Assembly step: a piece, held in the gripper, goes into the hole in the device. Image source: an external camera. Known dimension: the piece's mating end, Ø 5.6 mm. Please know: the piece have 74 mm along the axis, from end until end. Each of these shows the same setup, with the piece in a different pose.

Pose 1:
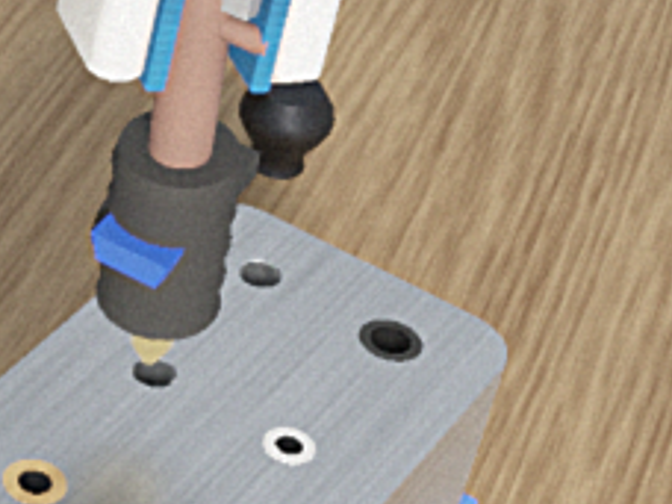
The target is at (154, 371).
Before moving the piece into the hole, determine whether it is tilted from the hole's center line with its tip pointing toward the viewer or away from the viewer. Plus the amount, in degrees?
5° away
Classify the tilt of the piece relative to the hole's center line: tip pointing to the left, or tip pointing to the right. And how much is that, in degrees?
2° right
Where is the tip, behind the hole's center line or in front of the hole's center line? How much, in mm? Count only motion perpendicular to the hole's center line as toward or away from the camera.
8.3 mm in front
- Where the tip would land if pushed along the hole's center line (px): (138, 409)

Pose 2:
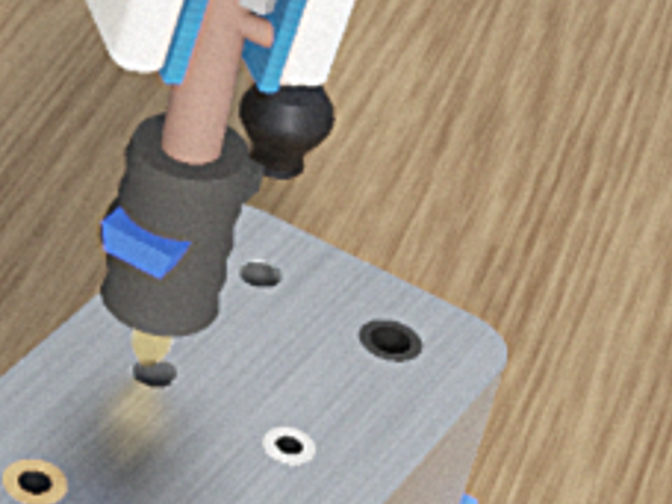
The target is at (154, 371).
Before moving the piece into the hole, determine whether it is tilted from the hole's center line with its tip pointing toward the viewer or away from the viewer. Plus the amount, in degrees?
0°
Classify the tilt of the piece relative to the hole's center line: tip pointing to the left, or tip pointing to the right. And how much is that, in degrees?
0°
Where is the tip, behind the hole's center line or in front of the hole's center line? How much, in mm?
0.4 mm behind
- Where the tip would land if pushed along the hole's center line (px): (145, 368)

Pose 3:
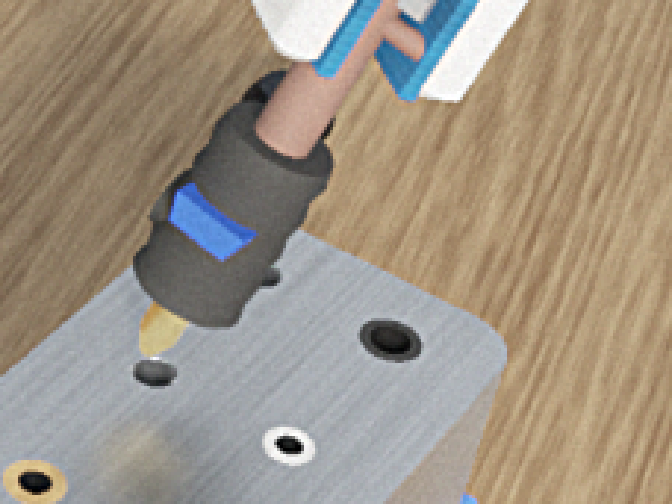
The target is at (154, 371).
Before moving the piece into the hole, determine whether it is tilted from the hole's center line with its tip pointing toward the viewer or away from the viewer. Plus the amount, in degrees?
7° toward
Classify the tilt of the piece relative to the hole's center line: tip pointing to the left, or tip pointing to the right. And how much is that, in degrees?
18° left
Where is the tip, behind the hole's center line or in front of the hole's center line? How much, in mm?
4.1 mm in front
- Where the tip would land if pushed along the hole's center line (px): (139, 388)

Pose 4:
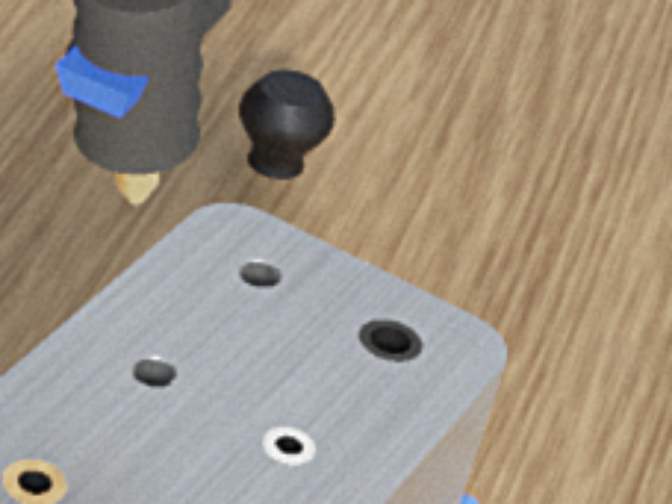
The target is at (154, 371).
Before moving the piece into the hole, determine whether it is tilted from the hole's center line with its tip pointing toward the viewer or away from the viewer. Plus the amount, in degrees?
7° away
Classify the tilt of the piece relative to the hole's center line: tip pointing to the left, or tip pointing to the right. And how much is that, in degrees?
7° right
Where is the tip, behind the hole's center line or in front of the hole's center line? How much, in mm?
2.6 mm behind
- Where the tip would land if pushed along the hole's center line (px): (108, 350)

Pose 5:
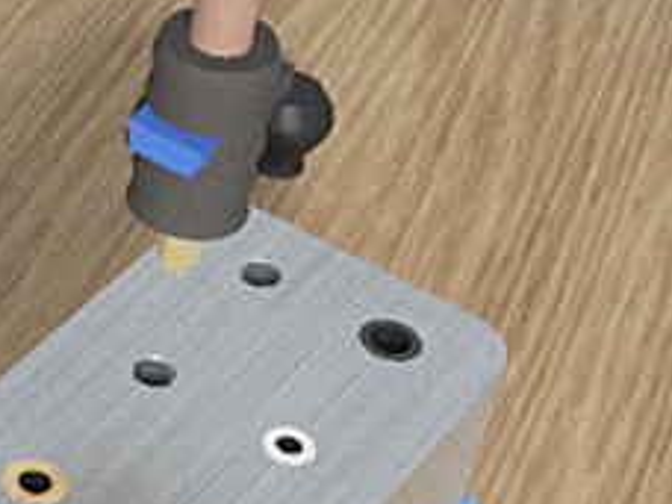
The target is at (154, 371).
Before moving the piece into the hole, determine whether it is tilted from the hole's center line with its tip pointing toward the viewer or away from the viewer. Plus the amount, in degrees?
0°
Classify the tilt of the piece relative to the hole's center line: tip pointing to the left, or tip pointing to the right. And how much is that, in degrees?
0°
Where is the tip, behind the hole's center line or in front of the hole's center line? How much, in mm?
0.1 mm behind
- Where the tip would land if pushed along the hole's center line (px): (153, 371)

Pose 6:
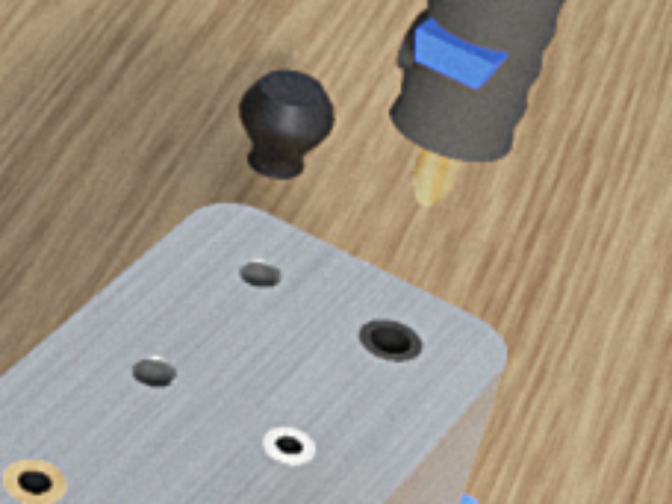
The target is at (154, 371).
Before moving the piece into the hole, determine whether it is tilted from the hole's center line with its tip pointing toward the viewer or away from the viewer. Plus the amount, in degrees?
5° toward
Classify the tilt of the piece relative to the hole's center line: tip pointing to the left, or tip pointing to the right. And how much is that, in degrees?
4° left
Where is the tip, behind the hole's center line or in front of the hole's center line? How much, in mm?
13.5 mm behind
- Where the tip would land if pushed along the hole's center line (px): (379, 363)

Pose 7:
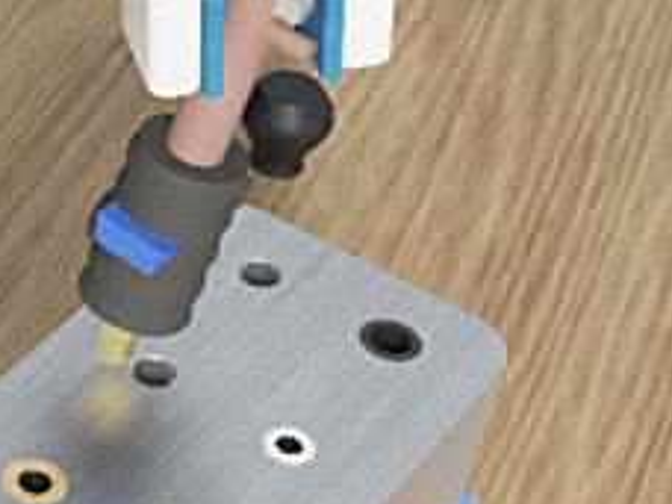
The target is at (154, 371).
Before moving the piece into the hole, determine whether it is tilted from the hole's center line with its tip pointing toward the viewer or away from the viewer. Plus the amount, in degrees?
3° toward
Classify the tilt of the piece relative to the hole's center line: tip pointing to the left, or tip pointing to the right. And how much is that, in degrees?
9° left
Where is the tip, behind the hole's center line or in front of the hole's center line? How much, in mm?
0.1 mm behind
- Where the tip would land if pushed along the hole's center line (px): (109, 362)

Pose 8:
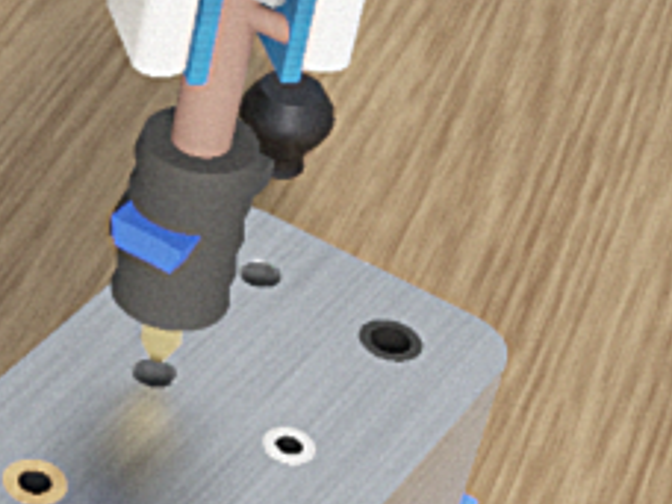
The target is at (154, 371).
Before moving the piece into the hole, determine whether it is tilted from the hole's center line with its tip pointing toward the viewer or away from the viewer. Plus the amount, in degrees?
0°
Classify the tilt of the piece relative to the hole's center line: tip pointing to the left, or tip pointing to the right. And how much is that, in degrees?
0°
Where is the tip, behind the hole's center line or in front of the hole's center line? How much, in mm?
0.0 mm
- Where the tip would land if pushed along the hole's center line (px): (154, 371)
